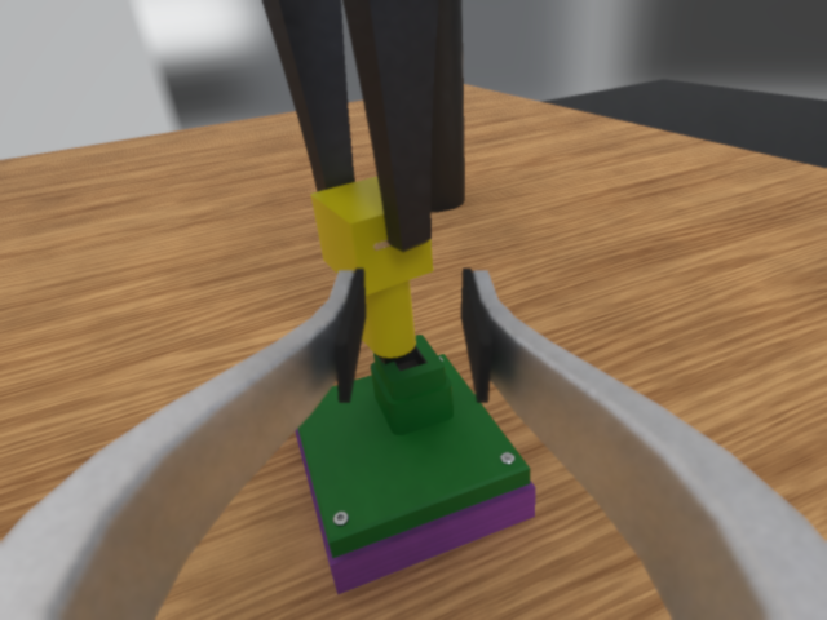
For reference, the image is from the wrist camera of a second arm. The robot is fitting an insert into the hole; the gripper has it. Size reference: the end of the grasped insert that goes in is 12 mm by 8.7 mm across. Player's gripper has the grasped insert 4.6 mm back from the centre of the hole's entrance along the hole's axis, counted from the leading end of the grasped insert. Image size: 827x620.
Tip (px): (388, 352)
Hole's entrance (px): (407, 356)
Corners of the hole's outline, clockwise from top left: (389, 351), (413, 344), (425, 362), (400, 370)
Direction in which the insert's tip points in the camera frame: [0.08, 0.84, 0.53]
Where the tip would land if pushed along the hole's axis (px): (389, 363)
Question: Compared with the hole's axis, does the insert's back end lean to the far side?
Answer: No
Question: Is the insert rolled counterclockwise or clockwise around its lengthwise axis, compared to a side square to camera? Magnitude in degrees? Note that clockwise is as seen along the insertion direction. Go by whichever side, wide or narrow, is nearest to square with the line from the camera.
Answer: Counterclockwise, 23 degrees
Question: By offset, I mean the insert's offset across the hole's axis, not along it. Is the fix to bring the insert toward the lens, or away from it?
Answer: Away from the lens, 2 mm.
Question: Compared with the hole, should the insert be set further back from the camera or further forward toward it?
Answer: Further back
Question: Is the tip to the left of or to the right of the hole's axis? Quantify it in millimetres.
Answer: Left, 7 mm
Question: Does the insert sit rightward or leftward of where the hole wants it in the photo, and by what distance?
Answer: Leftward, 7 mm
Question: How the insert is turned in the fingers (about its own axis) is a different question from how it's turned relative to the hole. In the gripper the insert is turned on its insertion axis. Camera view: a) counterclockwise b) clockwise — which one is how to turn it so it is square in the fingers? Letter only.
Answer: a
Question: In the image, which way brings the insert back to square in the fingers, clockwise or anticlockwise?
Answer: anticlockwise
